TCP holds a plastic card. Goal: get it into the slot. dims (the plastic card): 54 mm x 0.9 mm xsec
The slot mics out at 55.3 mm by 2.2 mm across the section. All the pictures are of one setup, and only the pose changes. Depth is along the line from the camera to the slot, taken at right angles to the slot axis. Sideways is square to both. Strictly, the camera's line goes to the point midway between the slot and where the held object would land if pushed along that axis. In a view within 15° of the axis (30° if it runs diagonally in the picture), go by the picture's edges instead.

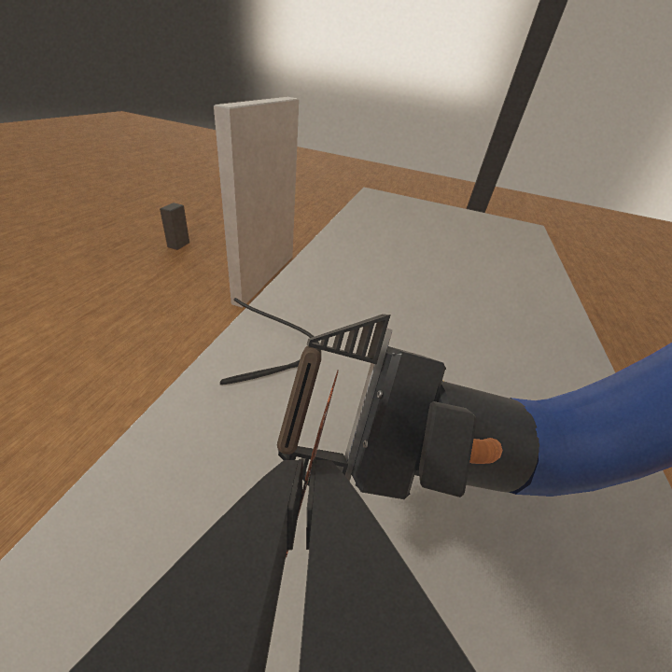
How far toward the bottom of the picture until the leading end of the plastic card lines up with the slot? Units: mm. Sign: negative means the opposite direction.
-3
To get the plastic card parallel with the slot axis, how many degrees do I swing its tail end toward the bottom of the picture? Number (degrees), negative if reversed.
-5
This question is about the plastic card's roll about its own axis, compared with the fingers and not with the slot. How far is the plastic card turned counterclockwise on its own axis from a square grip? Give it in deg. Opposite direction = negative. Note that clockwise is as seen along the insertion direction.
-14
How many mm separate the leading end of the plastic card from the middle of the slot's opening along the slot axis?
Unclear from nearly end-on: about 0 to 21 mm. A side view would help.

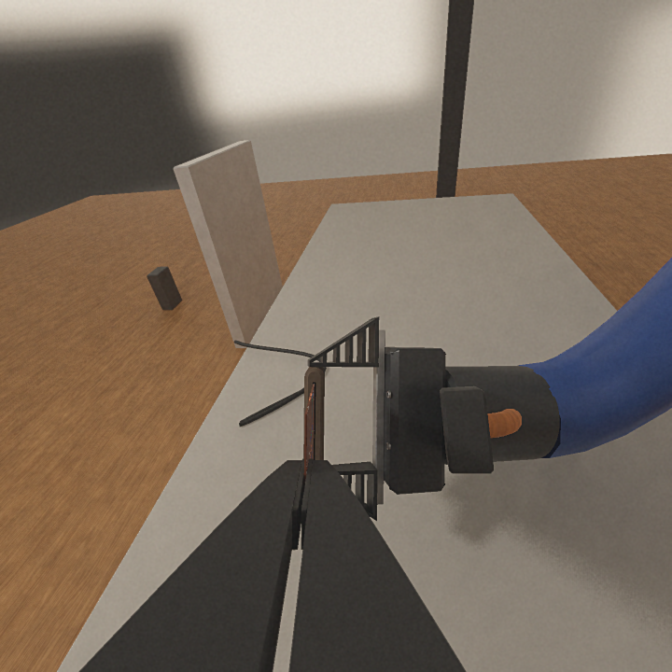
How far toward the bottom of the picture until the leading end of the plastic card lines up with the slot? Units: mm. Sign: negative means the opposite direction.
0
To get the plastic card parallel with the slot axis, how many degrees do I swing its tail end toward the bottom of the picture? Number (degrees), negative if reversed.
0
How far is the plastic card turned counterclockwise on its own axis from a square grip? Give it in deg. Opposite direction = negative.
0
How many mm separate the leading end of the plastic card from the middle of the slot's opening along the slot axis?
Unclear from nearly end-on: about 0 to 24 mm. A side view would help.

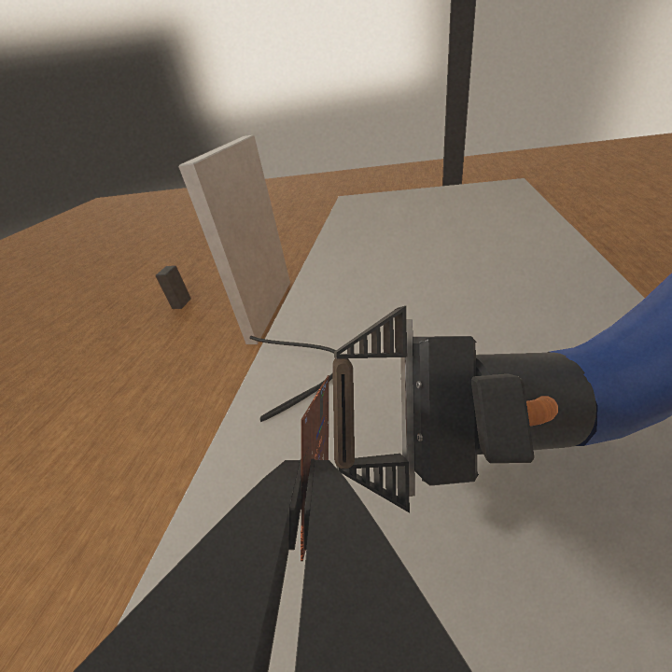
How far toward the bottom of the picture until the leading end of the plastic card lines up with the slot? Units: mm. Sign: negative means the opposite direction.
1
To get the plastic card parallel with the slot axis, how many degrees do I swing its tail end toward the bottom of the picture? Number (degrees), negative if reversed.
-4
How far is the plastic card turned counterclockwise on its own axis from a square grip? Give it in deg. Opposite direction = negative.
0
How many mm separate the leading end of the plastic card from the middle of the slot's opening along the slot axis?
Unclear from nearly end-on: about 0 to 20 mm. A side view would help.

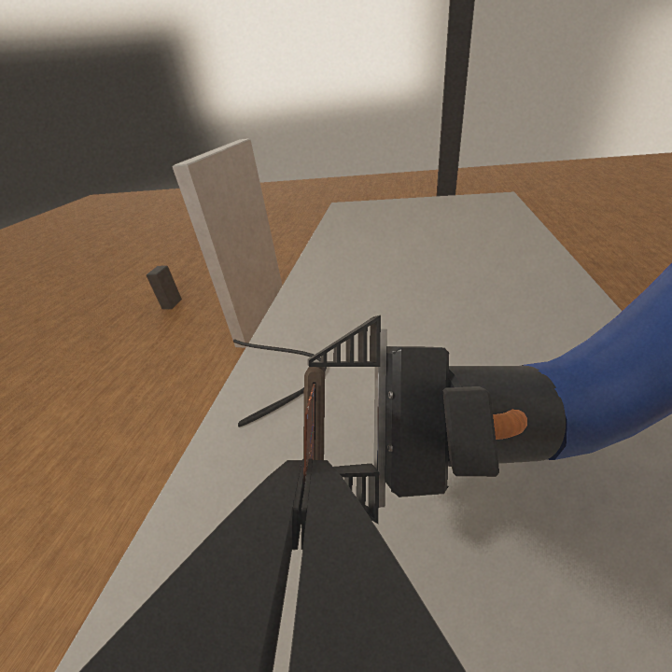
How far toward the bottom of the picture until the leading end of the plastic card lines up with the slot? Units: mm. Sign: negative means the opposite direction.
0
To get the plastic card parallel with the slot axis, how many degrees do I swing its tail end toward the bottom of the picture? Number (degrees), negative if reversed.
0
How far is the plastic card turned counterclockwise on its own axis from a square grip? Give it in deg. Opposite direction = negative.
0
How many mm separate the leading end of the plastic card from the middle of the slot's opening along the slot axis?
Unclear from nearly end-on: about 0 to 18 mm. A side view would help.

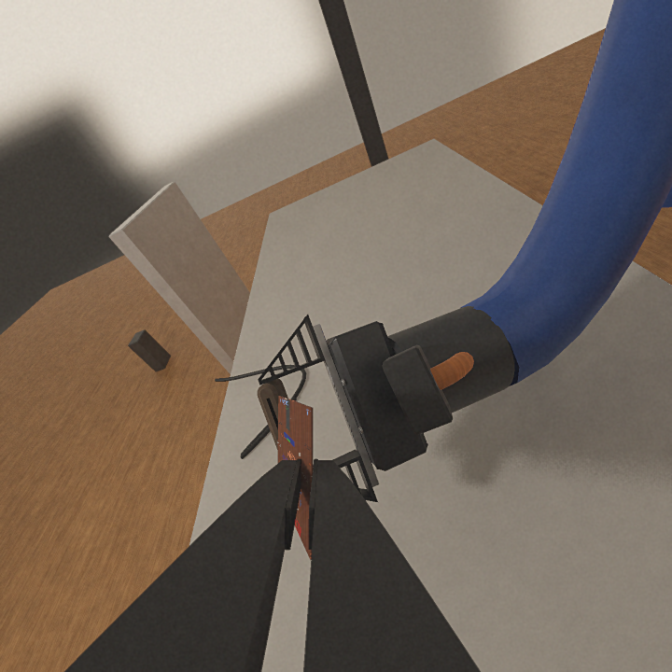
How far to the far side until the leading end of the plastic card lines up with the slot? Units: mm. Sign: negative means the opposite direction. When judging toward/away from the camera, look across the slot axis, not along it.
2
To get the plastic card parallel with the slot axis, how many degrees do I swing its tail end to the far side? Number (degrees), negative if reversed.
12
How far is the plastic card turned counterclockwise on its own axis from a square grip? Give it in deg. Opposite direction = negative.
1
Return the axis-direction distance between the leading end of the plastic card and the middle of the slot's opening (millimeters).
13 mm

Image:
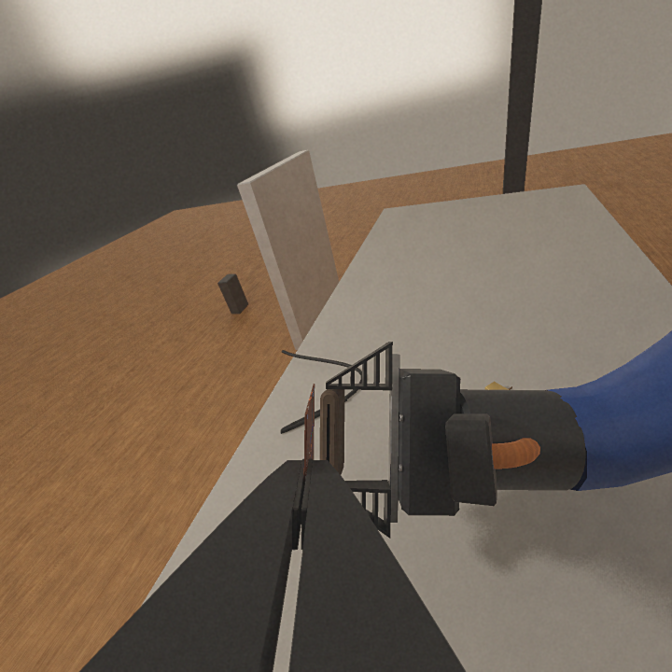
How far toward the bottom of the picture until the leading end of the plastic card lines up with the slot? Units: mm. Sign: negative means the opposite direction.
18
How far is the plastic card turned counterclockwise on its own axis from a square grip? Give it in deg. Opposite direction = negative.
0
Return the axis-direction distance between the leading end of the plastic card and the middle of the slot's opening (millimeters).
25 mm

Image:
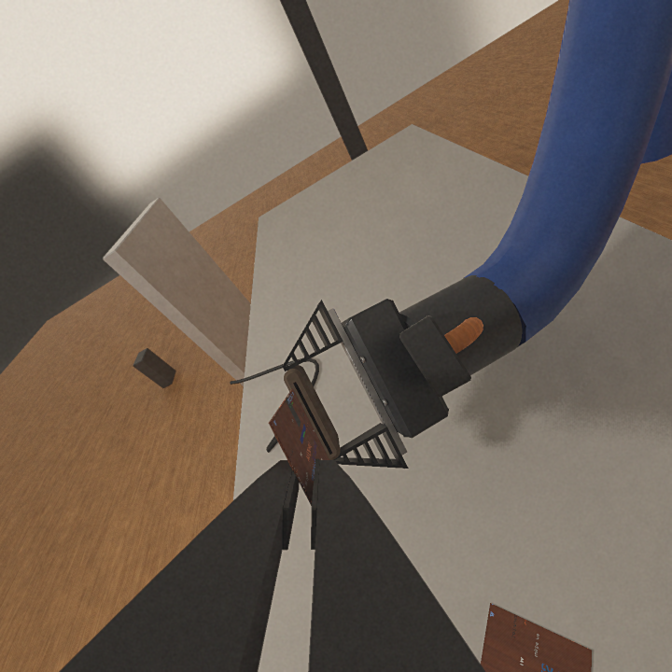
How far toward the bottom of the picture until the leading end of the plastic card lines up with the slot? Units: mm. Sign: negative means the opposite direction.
0
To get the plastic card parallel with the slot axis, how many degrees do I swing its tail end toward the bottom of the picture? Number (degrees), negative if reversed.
0
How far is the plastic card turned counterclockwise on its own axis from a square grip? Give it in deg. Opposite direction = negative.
28
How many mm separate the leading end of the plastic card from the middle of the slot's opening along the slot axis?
Unclear from nearly end-on: about 16 to 41 mm. A side view would help.

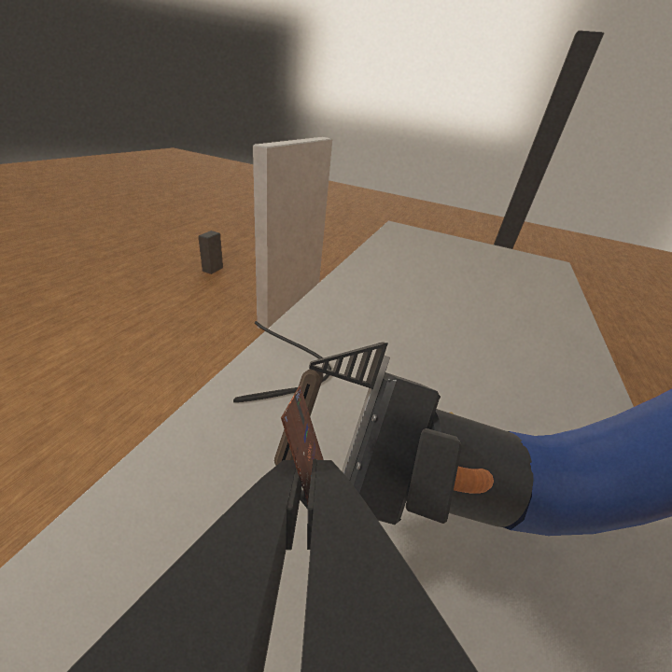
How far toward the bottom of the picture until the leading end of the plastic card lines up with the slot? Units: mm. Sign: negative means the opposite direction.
1
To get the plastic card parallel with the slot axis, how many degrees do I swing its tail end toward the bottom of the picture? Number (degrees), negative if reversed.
-1
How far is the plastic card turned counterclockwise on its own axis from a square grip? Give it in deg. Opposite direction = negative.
18
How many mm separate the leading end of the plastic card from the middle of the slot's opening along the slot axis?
Unclear from nearly end-on: about 9 to 34 mm. A side view would help.
